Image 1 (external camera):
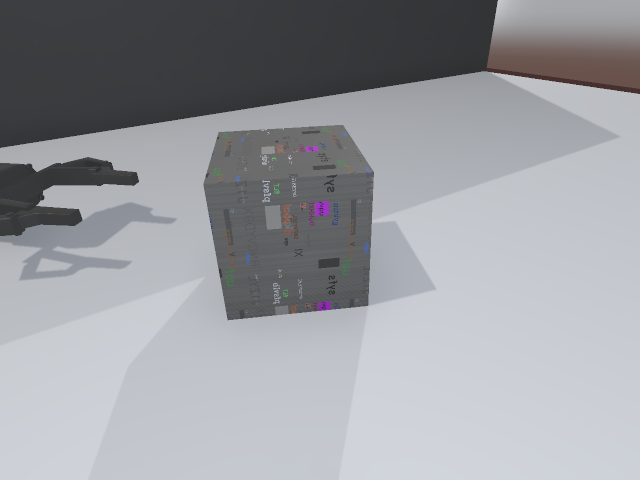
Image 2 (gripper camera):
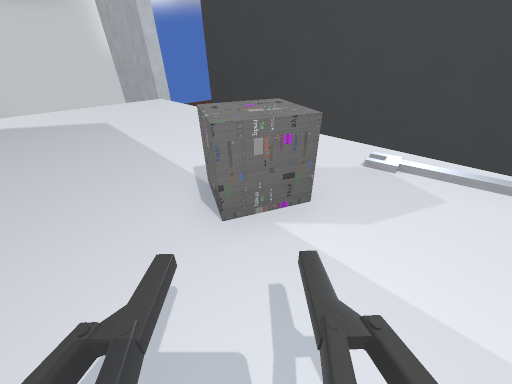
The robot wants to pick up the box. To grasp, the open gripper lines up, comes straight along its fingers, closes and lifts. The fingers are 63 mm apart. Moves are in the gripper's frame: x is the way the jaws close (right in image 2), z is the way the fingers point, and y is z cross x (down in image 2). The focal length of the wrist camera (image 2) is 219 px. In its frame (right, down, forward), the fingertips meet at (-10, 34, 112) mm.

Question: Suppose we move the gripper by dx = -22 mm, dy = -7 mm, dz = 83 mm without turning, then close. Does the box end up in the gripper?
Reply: No
